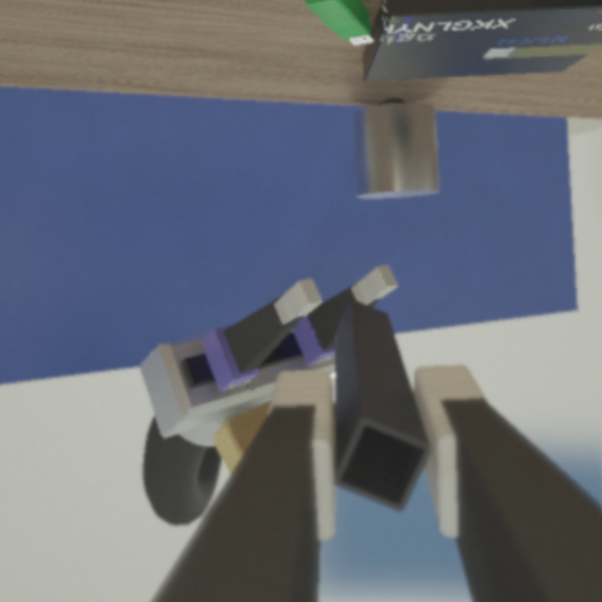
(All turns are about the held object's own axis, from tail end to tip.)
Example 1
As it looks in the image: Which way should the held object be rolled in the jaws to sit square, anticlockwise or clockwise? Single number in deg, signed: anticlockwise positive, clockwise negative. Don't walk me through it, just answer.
26
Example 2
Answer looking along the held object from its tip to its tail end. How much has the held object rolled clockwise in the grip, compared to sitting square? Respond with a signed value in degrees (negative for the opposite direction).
-26
